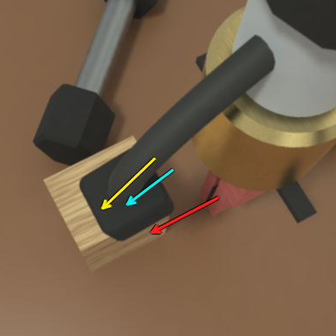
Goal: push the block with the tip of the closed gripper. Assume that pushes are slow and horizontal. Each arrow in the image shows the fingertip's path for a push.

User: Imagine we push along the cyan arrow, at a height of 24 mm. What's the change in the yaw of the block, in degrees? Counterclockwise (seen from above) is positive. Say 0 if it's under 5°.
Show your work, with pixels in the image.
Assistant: The push goes from [172, 170] to [127, 204].
In the image, it goes mostly left.
The center of mass is at [110, 209]. Projected to the push's height, it's at [111, 215].
The push's line passes through the center of mass.
Pushing left, through the center of mass, slides it with almost no turn.
Answer: 0
